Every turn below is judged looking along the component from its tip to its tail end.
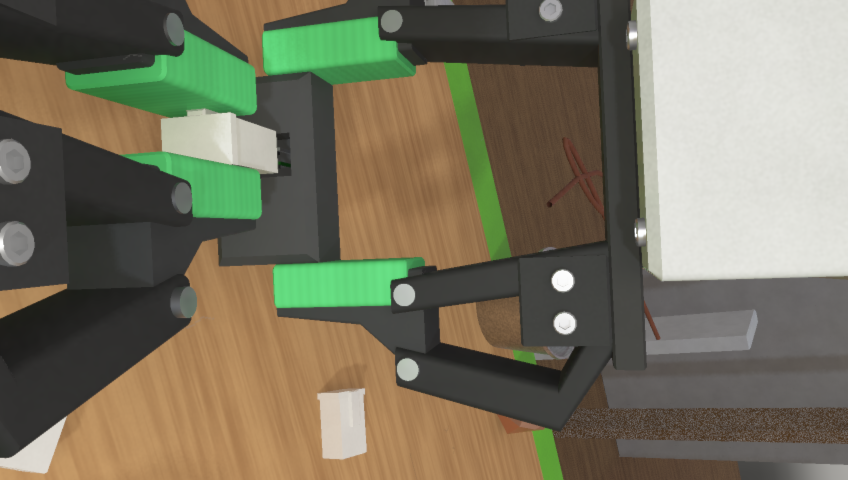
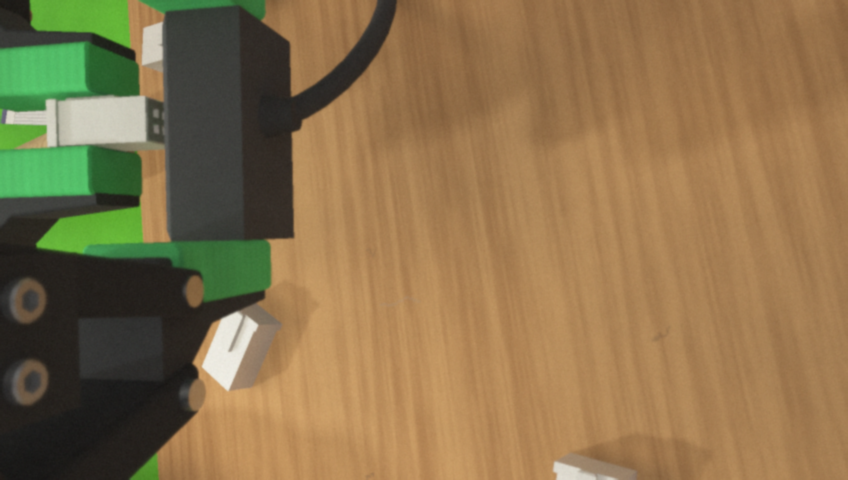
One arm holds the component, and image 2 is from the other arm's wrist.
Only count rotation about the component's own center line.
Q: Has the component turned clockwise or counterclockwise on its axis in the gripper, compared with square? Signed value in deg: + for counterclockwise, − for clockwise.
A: 0.0
